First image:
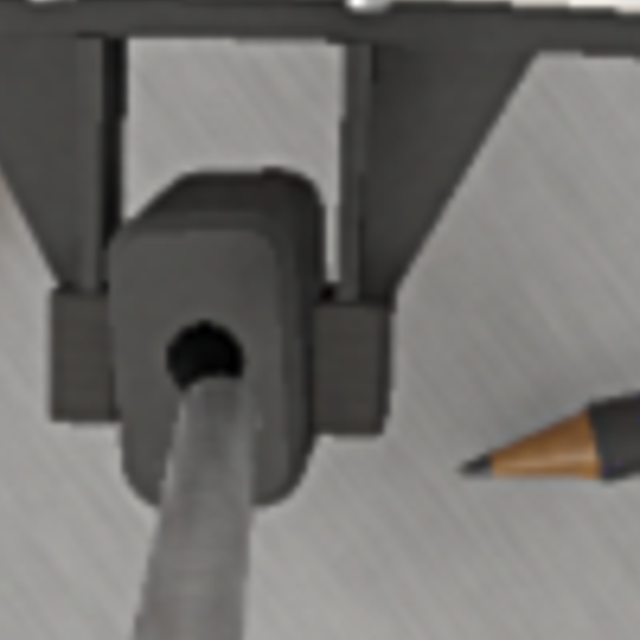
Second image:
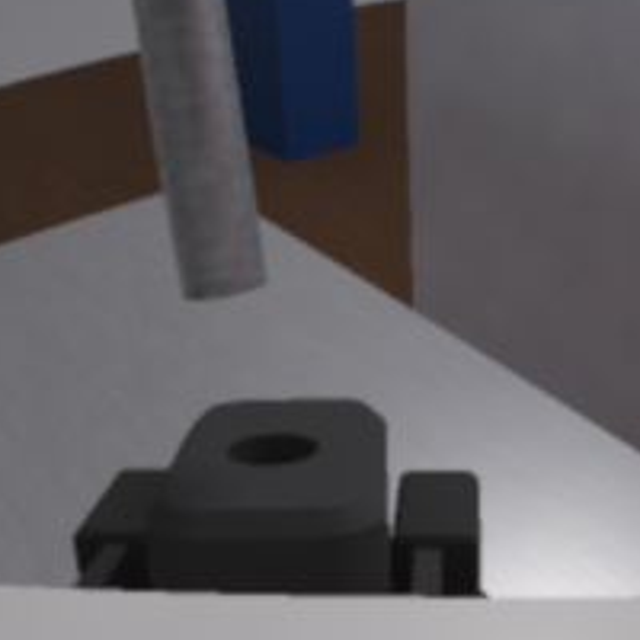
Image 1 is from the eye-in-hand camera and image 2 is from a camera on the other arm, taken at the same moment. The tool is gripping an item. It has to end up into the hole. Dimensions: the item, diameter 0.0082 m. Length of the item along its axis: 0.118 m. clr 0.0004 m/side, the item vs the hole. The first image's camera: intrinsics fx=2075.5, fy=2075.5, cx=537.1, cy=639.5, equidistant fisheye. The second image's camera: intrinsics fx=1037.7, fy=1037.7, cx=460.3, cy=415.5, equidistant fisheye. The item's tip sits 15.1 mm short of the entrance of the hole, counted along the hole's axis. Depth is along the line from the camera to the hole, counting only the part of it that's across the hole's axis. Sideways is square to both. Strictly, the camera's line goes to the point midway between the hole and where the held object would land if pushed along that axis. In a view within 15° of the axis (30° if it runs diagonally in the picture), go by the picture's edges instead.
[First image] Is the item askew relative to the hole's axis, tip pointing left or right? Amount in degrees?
5 deg left
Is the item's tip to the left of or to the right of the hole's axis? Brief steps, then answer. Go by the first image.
Tip at (219,414), hole at (205,360)
Gap along the axis ≈ 15.1 mm
Pushed straight in, it lands at (240,377)
Its miss has a component of 38.7 px right
Scale that way ≈ 9.0 px/mm
Offset = 38.7 / 9.0 = 4.3 mm
Answer: Right
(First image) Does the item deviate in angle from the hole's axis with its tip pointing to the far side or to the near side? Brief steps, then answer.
Tip at (219,414)
50 mm back along its center line: (198,561)
If it were straight, that would be at (125,580)
The difference has a component of 52.3 px to the near side
At about 11.42 px/mm, that's 52.3 / 11.42 = 4.6 mm
Its back end leans asin(4.6 / 50) = 5° that way, so its tip points to the far side
Answer: Far side
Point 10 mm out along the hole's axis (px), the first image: (190,383)
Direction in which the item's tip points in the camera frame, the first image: [-0.11, -0.34, 0.93]
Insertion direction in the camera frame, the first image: [0.01, -0.37, 0.93]
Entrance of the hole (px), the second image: (272,449)
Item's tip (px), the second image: (225,288)
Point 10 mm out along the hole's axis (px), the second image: (266,346)
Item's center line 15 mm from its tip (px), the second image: (198,129)
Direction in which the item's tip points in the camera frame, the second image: [0.12, 0.93, 0.34]
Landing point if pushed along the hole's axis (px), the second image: (235,442)
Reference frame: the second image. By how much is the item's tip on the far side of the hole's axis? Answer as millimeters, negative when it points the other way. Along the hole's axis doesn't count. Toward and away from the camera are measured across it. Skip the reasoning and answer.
2.6
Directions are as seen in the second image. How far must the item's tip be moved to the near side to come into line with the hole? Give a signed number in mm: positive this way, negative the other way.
2.6
